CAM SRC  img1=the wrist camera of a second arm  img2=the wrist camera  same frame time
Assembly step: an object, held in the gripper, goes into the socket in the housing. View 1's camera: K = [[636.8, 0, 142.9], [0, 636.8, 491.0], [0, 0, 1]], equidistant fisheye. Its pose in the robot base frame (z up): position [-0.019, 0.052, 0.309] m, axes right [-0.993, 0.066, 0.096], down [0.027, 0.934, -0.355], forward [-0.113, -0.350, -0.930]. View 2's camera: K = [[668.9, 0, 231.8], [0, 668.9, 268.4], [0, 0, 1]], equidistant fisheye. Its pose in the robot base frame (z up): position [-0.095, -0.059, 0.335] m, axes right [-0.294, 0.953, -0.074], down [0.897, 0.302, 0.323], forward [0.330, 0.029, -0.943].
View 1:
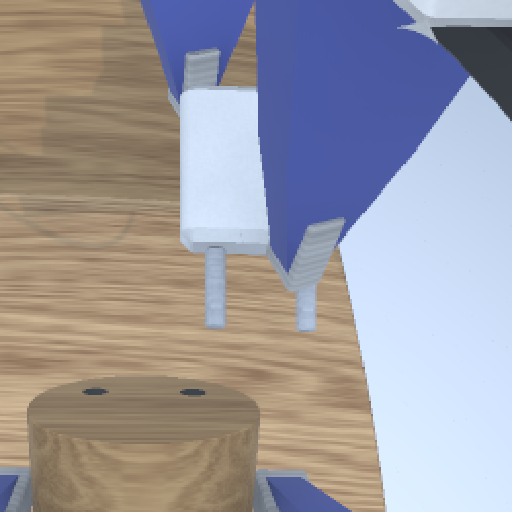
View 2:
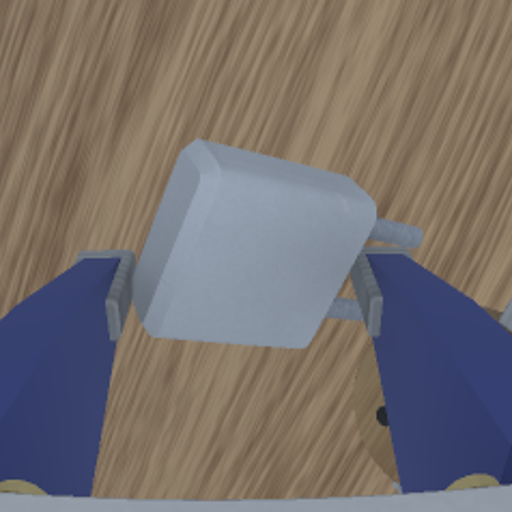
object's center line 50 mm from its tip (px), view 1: (257, 108)
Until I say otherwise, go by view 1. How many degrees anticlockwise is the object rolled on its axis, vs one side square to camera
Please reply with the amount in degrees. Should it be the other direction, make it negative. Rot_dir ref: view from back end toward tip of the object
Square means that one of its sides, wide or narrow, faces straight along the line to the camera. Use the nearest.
8
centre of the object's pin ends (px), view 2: (395, 276)
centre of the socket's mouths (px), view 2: (404, 385)
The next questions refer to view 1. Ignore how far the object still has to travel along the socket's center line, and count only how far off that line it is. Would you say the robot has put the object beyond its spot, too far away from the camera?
Yes
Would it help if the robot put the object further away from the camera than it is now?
No
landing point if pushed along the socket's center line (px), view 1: (258, 381)
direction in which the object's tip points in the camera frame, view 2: [0.86, 0.12, 0.49]
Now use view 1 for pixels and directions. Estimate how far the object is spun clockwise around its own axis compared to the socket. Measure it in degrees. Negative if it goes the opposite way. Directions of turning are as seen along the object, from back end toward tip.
3
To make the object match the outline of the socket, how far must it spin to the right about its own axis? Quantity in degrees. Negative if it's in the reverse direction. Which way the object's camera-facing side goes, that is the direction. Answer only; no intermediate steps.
3
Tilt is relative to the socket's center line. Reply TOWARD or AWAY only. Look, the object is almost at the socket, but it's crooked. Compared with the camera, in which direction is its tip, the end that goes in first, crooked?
TOWARD
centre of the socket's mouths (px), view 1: (144, 392)
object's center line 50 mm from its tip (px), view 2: (175, 240)
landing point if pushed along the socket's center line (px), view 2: (422, 274)
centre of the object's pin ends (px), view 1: (261, 329)
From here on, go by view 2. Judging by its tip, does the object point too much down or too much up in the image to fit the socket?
down
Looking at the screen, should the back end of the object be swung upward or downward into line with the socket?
downward
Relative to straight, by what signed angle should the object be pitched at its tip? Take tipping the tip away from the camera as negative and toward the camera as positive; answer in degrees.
-12°
